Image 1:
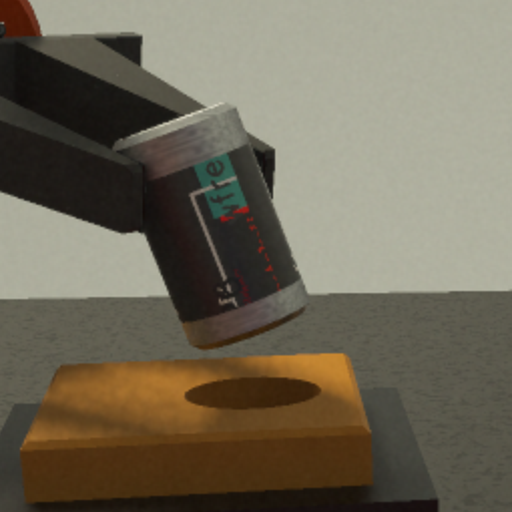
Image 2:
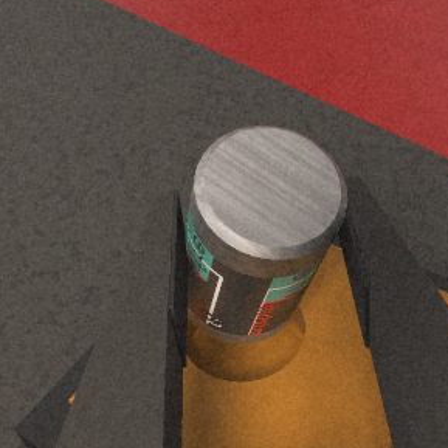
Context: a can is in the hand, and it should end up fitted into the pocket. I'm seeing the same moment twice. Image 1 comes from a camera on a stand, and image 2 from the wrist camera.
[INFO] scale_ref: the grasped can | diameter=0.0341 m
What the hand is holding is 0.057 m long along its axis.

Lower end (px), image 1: [252, 328]
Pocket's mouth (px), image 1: [252, 392]
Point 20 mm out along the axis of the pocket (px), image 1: [248, 319]
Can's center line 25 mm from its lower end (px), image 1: [217, 239]
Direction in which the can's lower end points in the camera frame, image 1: [0.32, 0.90, 0.31]
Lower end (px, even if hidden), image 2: [236, 288]
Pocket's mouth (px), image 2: [242, 328]
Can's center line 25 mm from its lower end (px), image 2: [250, 249]
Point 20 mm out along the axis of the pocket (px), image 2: [236, 288]
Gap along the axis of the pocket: 17.7 mm
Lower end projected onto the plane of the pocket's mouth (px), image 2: [242, 323]
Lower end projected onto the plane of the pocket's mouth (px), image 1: [256, 393]

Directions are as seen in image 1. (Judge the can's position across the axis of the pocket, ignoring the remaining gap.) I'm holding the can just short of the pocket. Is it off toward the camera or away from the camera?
It's off toward the camera.

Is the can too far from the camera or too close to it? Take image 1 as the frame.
Too close to the camera, by 1.4 mm.

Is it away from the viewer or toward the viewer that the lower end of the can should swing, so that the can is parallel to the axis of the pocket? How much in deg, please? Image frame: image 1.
3 deg away

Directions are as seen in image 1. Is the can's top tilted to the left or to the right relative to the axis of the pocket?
Left

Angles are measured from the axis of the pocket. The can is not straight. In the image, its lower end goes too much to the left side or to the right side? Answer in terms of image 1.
right

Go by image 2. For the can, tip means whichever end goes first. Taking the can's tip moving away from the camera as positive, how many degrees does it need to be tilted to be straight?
-14°
